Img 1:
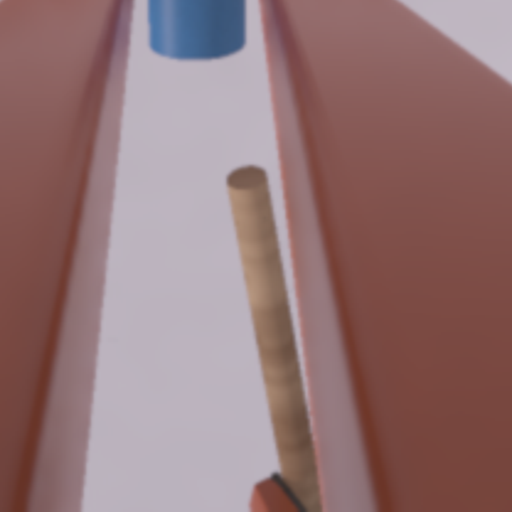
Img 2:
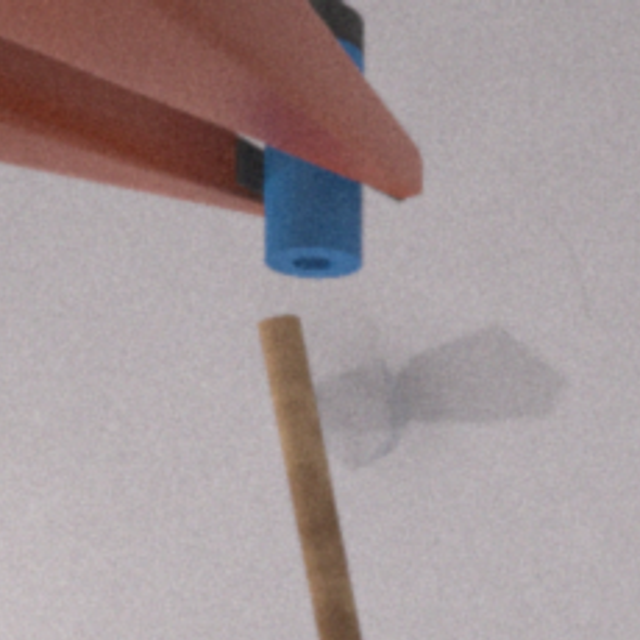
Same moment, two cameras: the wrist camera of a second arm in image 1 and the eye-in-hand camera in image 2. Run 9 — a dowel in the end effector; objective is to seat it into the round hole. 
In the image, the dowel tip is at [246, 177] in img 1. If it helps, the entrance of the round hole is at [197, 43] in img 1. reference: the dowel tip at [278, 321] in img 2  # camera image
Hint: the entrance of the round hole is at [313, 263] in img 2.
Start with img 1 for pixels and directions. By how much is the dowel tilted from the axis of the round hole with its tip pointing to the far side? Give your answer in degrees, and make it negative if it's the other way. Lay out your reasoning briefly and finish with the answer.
Tip at [246, 177]
30 mm back along its center line: [284, 386]
If it were straight, that would be at [247, 411]
The difference has a component of 20.5 px to the far side
At about 5.24 px/mm, that's 20.5 / 5.24 = 3.9 mm
Its rear end leans asin(3.9 / 30) = 7° that way, so its tip points to the near side
So: -7
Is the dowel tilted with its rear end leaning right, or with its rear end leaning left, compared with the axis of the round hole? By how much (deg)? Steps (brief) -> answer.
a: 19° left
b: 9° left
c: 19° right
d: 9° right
Tip at [246, 177]
30 mm back along its center line: [284, 386]
If it were straight, that would be at [247, 411]
The difference has a component of 37.7 px right
At about 8.4 px/mm, that's 37.7 / 8.4 = 4.5 mm
Its rear end leans asin(4.5 / 30) = 9° that way, so its tip points left
So: d
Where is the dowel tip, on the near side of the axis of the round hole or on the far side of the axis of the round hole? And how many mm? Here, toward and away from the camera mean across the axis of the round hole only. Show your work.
Img 1: tip at [246, 177], round hole at [197, 43]
Img 2: tip at [278, 321], round hole at [313, 263]
Let g be the gap along the axis, d the offset away from img 1's camera, and s the offset to the right in img 1
s ≈ 5.5 mm
In img 1 it looks 15.1 mm out along the axis: 0.94 g - 0.35 d + 0.01 s = 15.1
In img 2 it looks 6.1 mm out along the axis: 0.95 g + 0.24 d - 0.18 s = 6.1
Solving: g = 10.9 mm, d = -13.7 mm
So: 13.7 mm to the near side
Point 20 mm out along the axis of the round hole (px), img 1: [199, 195]
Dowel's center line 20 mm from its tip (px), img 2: [314, 503]
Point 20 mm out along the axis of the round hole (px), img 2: [312, 432]
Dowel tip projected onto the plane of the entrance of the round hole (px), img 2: [279, 220]
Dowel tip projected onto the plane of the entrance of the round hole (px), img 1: [246, 85]
